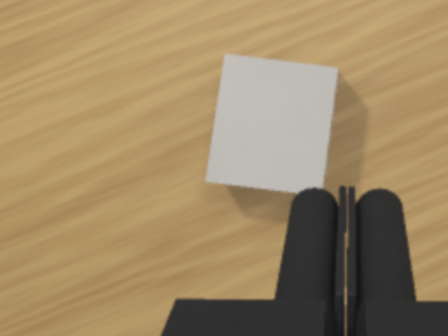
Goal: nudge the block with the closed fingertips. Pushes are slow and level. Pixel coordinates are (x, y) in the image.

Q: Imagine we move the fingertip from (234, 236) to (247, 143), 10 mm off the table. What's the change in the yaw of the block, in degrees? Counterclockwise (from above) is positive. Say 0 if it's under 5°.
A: -13
